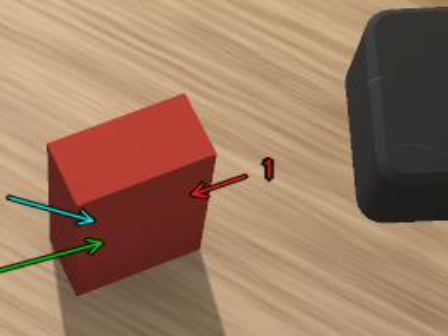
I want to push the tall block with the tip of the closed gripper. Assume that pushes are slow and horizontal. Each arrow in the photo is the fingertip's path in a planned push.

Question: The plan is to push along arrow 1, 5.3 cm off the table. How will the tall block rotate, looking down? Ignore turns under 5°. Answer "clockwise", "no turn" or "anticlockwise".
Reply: clockwise

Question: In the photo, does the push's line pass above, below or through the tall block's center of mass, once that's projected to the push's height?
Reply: Below it

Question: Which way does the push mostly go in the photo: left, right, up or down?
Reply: left

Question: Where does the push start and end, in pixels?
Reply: From (245, 176) to (192, 194)
